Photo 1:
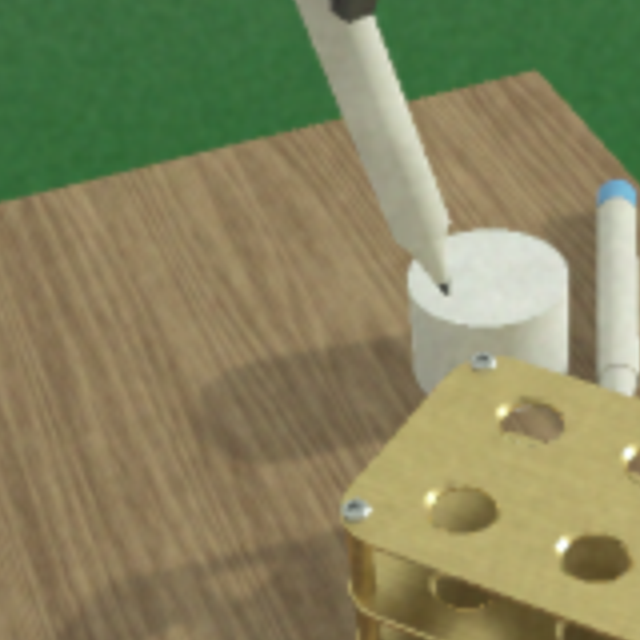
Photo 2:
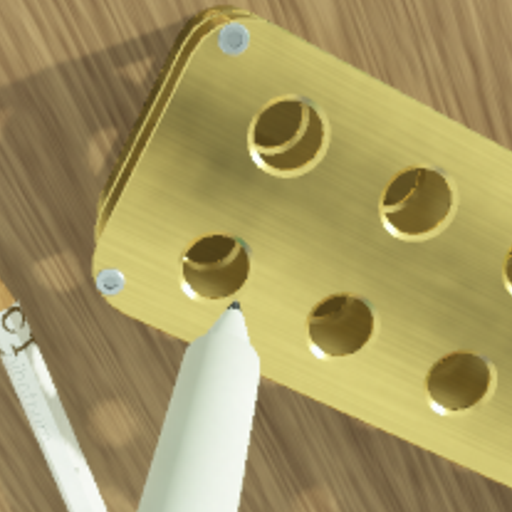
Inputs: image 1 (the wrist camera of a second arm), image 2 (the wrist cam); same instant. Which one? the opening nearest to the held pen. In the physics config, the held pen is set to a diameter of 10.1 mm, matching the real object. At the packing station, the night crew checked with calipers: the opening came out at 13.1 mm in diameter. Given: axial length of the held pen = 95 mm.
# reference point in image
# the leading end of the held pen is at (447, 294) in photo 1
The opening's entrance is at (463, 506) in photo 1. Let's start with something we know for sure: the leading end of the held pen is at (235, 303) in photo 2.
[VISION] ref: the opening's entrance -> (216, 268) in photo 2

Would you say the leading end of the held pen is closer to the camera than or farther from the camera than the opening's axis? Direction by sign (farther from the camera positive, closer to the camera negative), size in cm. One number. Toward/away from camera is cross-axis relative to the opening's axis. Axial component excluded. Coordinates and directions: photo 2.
-1.0
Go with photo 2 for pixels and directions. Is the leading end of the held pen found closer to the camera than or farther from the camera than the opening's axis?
Closer
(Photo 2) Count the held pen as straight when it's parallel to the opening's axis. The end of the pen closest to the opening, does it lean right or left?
It leans right.
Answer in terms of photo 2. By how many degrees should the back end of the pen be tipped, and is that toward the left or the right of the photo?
15°, toward the right.
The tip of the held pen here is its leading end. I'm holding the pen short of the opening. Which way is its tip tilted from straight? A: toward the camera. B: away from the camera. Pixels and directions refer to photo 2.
A
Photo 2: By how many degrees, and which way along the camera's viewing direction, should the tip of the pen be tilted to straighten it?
4° away from the camera
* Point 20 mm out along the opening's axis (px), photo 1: (459, 428)
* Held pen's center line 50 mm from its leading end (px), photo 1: (361, 77)
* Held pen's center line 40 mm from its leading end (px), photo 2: (195, 479)
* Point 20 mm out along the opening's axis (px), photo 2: (227, 306)
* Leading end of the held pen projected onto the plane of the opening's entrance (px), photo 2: (209, 221)
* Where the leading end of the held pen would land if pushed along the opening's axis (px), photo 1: (457, 473)
